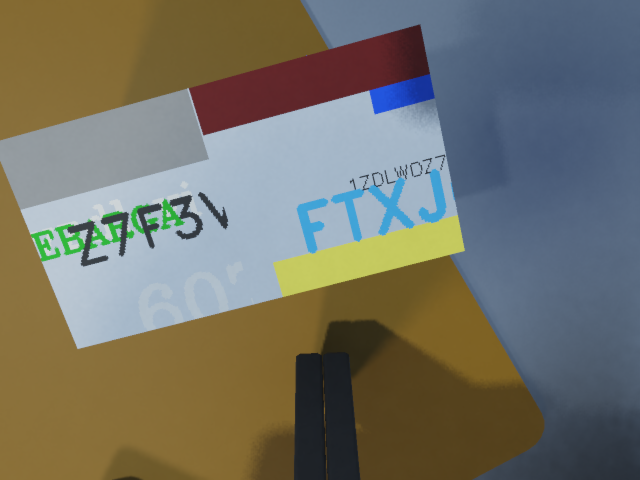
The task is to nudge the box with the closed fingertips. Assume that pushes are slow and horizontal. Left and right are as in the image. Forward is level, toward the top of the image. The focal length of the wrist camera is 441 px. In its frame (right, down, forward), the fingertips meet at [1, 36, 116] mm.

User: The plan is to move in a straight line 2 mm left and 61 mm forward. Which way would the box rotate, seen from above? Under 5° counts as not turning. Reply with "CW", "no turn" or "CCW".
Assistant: CCW

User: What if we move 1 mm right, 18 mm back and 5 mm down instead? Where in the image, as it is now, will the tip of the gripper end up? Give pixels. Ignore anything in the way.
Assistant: [324, 425]

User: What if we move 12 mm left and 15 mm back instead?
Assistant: [280, 427]

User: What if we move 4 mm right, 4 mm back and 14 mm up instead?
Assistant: [339, 422]

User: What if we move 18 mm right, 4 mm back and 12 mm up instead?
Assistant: [399, 416]
